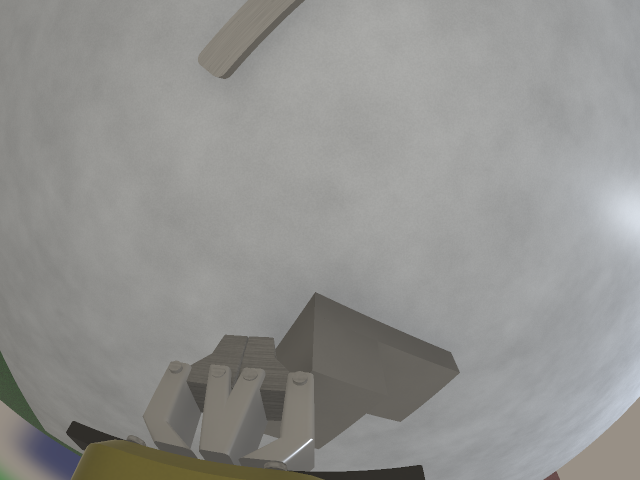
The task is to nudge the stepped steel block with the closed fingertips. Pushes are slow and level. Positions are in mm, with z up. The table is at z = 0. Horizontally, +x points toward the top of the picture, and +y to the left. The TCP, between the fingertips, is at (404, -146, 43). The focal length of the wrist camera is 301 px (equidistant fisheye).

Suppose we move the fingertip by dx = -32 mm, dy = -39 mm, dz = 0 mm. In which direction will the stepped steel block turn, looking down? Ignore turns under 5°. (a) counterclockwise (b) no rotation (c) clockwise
c

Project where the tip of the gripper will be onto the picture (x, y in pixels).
(349, 403)
